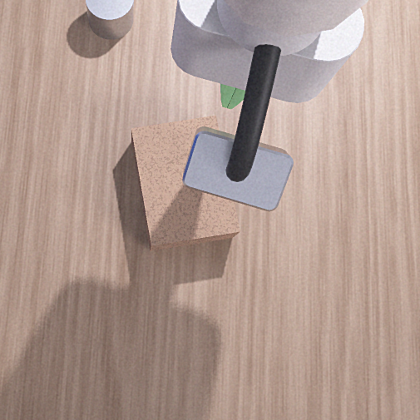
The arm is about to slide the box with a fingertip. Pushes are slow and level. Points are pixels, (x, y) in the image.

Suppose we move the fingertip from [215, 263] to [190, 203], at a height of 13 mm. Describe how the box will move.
It slides along with almost no turn.
